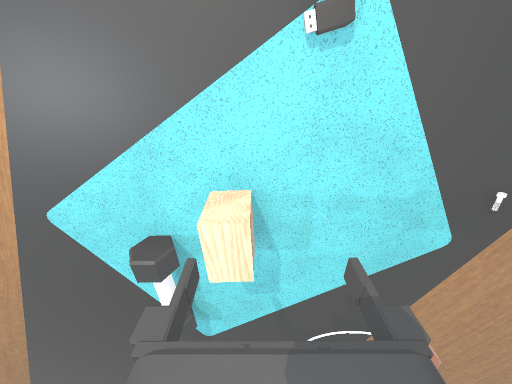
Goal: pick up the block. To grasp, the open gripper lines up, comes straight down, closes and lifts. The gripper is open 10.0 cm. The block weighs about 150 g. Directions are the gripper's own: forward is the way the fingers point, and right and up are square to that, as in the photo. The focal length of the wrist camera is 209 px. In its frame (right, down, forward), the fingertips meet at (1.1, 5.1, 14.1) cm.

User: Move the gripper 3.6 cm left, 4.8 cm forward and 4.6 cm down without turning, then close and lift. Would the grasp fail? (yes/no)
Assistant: yes

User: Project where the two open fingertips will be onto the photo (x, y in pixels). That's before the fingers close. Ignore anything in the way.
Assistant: (179, 262) and (281, 262)

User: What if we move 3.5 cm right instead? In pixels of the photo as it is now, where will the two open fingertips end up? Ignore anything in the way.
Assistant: (249, 267) and (397, 267)

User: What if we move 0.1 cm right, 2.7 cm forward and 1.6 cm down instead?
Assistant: (210, 255) and (331, 254)

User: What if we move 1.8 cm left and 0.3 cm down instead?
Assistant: (173, 271) and (319, 270)

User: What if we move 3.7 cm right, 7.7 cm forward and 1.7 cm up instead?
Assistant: (253, 191) and (357, 191)

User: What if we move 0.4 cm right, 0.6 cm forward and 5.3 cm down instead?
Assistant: (213, 307) and (335, 307)

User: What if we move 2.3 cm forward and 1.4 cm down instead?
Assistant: (208, 258) and (331, 257)

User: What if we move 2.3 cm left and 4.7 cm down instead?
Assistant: (177, 311) and (304, 310)

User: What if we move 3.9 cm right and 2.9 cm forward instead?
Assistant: (255, 238) and (380, 238)
